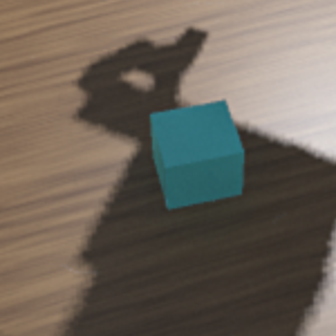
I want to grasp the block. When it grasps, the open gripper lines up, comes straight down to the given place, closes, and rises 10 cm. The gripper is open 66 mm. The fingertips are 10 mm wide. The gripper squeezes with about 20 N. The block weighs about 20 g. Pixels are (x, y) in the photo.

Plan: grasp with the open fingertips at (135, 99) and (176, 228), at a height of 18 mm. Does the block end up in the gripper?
Yes
